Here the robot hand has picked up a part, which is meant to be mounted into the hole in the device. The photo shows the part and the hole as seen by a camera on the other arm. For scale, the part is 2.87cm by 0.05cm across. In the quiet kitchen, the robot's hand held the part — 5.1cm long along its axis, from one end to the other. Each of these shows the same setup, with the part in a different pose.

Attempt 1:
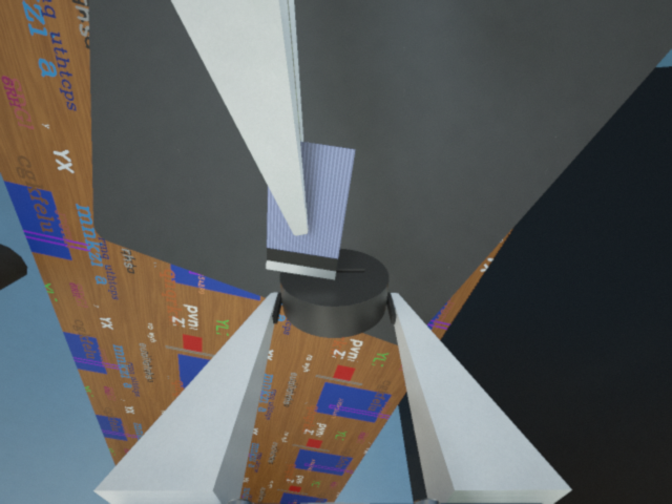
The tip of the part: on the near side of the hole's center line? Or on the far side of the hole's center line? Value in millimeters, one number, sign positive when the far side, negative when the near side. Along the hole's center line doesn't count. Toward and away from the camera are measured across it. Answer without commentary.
-11
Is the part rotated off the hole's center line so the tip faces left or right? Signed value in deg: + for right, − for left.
-7
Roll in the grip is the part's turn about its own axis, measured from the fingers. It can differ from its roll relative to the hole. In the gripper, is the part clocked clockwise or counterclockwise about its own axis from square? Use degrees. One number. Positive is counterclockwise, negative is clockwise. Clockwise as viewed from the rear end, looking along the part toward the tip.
-7
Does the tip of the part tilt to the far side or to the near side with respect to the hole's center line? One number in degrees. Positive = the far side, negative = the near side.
1
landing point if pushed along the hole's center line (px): (301, 285)

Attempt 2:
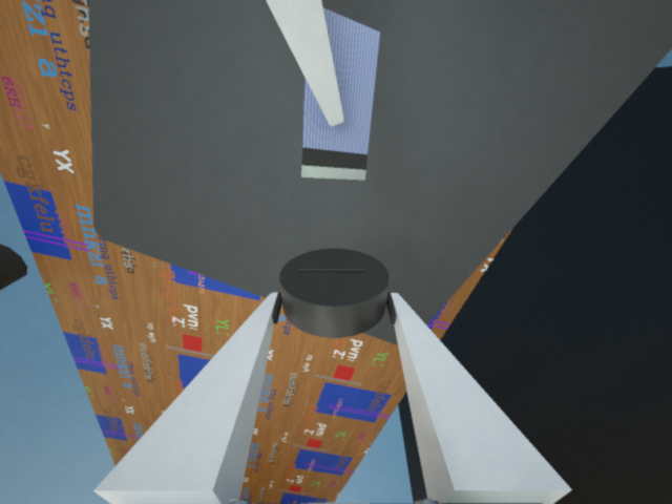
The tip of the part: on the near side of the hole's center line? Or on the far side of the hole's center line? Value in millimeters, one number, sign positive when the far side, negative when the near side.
-2
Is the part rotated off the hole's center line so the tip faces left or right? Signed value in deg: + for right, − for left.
-4
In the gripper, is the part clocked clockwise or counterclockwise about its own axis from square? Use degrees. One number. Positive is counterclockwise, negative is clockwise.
31
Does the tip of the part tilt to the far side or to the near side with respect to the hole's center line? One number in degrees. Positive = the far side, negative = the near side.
-9
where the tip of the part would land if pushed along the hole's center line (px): (335, 272)

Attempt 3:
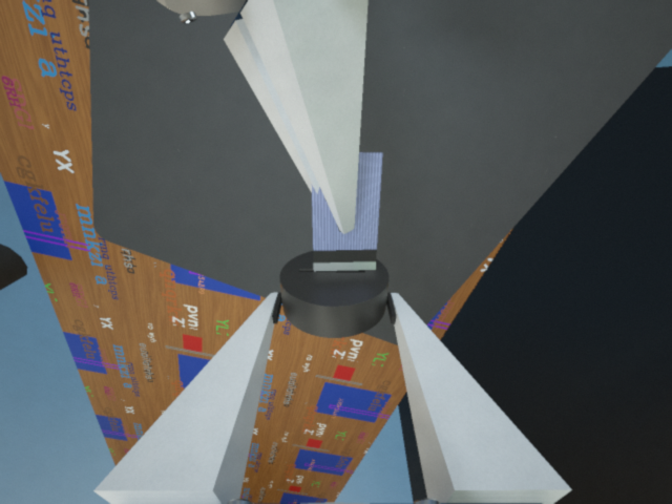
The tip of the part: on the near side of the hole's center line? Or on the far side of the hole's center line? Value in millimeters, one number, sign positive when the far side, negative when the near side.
0
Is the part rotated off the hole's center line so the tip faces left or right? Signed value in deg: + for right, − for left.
0
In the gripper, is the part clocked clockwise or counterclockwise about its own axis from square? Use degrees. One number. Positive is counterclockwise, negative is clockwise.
-23
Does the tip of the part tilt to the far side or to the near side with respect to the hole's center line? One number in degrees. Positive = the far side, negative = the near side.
-7
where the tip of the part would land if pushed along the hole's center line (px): (344, 270)

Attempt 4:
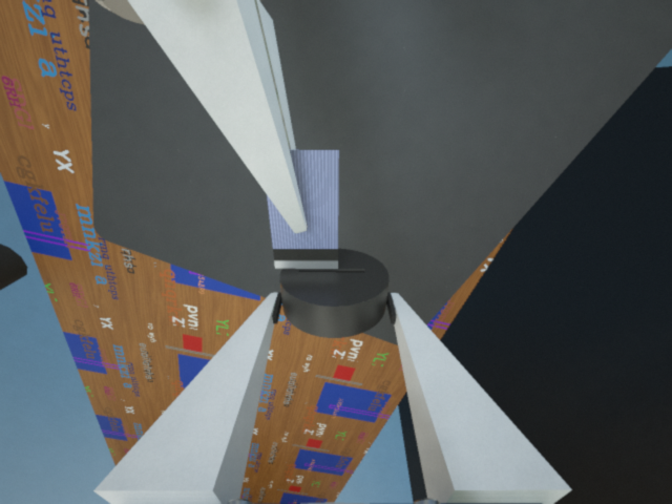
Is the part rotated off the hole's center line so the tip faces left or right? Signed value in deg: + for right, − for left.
0
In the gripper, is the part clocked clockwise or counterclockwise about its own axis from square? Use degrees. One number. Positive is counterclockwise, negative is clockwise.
0
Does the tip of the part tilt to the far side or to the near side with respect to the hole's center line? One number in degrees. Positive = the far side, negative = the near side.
0
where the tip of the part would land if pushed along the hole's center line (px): (306, 271)

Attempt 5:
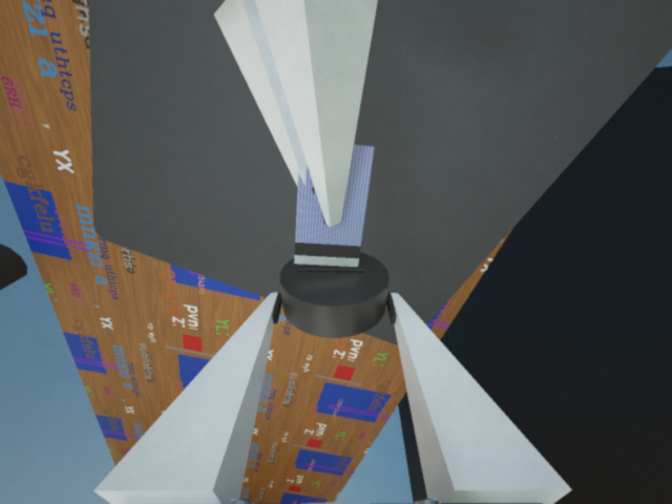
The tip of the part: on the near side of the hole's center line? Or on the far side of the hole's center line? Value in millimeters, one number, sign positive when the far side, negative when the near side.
-2
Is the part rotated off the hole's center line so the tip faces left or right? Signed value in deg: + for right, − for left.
-5
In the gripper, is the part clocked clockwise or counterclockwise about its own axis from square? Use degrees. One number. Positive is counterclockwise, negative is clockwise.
-30
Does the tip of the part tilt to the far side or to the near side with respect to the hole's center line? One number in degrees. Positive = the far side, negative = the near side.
-6
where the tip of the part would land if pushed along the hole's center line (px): (326, 273)
